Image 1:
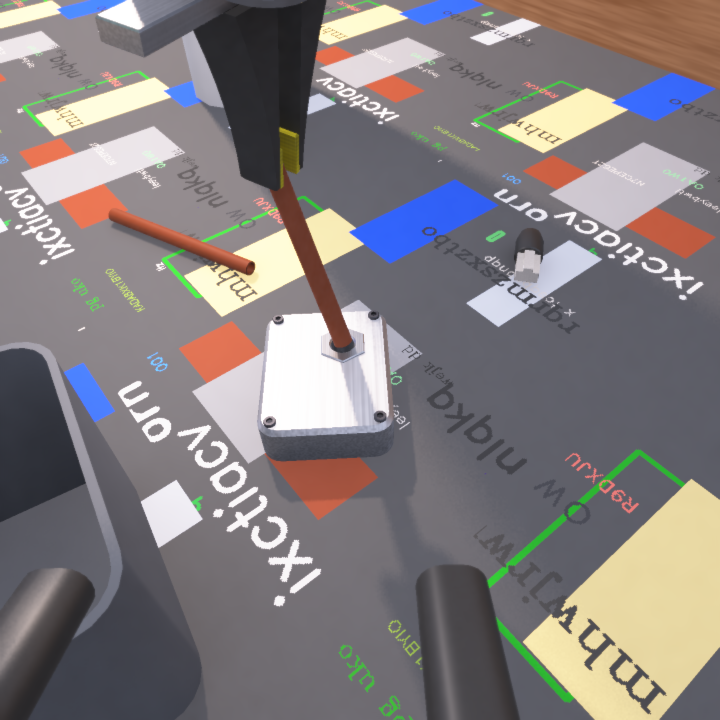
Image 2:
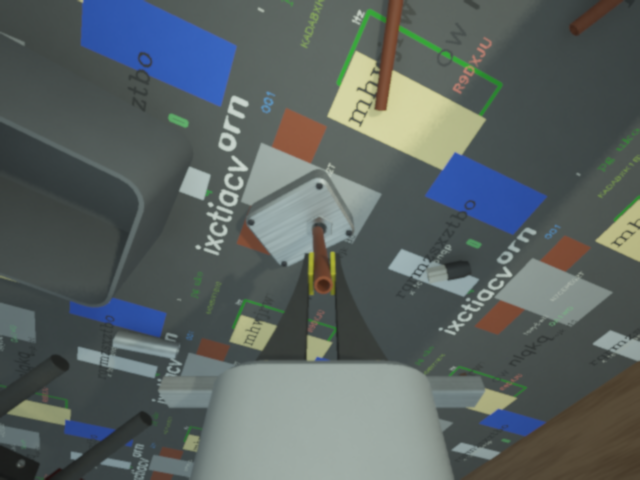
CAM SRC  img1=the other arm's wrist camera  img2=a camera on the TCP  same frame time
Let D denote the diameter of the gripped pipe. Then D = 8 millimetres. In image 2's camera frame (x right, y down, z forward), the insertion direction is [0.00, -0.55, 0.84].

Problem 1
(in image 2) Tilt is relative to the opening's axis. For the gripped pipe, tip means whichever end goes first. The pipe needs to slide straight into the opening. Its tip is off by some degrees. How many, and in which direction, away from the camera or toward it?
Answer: 19 degrees, away from the camera.

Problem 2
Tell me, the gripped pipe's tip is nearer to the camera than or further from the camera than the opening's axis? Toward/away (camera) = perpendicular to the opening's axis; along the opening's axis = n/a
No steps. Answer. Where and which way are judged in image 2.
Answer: further

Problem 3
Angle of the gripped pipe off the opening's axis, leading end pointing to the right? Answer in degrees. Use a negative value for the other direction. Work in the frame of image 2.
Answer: -2
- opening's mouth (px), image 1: (342, 342)
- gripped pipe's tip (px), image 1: (343, 341)
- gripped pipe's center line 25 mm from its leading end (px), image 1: (323, 293)
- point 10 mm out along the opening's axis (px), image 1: (341, 326)
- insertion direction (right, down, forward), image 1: [0.02, 0.66, 0.75]
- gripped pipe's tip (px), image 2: (317, 231)
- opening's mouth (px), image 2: (319, 228)
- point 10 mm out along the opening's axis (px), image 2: (319, 236)
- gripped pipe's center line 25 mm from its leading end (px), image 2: (318, 240)
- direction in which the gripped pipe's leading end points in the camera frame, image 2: [-0.04, -0.25, 0.97]
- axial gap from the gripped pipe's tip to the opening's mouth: 2.4 mm
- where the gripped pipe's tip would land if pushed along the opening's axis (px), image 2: (317, 230)
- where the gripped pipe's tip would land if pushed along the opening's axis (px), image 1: (343, 345)
